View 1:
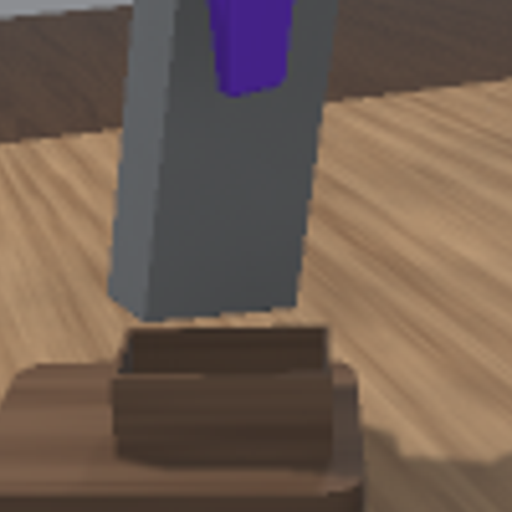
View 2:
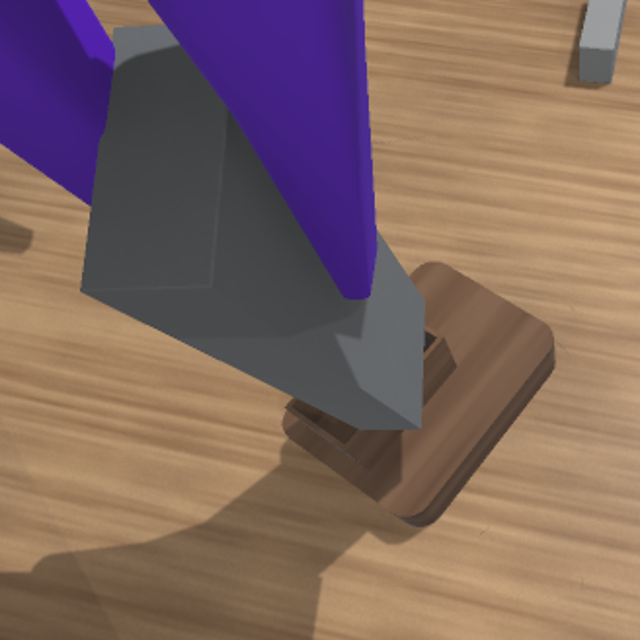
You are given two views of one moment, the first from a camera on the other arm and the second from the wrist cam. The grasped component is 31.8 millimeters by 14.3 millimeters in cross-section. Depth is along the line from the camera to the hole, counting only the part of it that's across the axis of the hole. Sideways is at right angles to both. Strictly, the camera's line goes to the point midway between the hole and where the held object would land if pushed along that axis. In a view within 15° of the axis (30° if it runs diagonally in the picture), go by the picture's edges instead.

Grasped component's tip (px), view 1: [202, 302]
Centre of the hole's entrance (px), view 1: [223, 350]
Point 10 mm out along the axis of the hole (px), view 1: [220, 298]
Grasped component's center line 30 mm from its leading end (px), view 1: [220, 141]
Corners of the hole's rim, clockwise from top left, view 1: [130, 331], [322, 328], [324, 372], [117, 374]
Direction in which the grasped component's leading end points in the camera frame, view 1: [-0.11, 0.95, 0.29]
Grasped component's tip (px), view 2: [394, 365]
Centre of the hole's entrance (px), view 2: [365, 371]
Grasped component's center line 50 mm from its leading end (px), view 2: [269, 250]
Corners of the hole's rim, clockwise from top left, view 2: [384, 304], [437, 337], [344, 444], [291, 406]
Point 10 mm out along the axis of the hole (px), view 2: [349, 350]
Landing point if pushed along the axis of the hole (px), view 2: [401, 376]
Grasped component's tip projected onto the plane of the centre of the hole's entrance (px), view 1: [203, 331]
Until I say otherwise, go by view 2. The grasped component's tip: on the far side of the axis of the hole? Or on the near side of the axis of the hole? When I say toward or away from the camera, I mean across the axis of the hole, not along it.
Near side
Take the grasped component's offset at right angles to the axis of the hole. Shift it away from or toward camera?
Away
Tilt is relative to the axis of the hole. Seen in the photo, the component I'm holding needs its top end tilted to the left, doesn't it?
No
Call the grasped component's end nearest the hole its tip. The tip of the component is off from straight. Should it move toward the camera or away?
toward
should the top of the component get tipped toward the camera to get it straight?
no
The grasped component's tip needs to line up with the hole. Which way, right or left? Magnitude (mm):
Left, 6.5 mm
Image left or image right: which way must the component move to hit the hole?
Image left
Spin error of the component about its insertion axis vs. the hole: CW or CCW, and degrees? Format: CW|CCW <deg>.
CCW 35
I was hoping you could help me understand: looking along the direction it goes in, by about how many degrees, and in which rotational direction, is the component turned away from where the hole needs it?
35° counterclockwise
